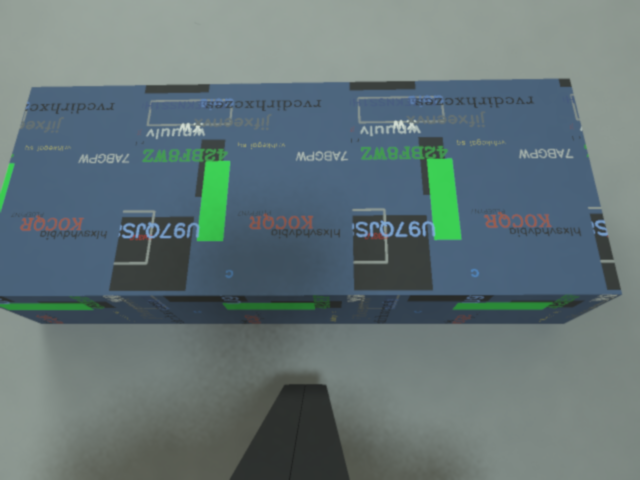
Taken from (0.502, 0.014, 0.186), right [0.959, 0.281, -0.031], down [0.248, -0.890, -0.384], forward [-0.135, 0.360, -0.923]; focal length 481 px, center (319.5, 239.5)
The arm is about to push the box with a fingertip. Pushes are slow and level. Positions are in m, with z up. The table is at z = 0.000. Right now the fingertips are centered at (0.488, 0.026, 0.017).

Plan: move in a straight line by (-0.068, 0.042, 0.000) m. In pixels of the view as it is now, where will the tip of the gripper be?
(170, 230)

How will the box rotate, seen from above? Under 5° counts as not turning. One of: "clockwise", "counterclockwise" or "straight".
clockwise
